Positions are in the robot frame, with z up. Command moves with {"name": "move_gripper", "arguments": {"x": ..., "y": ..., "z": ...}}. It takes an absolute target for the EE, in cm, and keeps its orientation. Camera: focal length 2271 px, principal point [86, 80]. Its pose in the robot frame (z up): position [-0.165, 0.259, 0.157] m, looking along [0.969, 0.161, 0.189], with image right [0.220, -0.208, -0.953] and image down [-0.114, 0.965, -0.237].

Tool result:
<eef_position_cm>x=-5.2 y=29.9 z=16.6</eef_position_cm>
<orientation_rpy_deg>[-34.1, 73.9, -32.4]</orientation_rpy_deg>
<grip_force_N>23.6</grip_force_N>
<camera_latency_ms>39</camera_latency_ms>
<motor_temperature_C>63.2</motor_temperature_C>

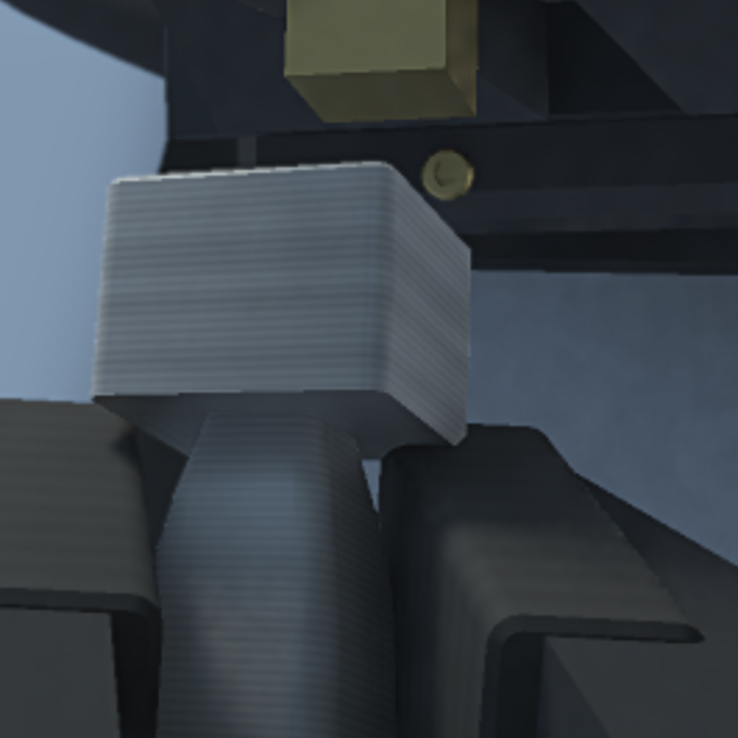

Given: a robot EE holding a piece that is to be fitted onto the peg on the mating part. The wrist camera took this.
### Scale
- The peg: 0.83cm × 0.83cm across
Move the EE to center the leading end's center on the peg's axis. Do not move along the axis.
{"name": "move_gripper", "arguments": {"x": -5.0, "y": 29.9, "z": 16.2}}
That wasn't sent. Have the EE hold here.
{"name": "move_gripper", "arguments": {"x": -5.2, "y": 29.9, "z": 16.6}}
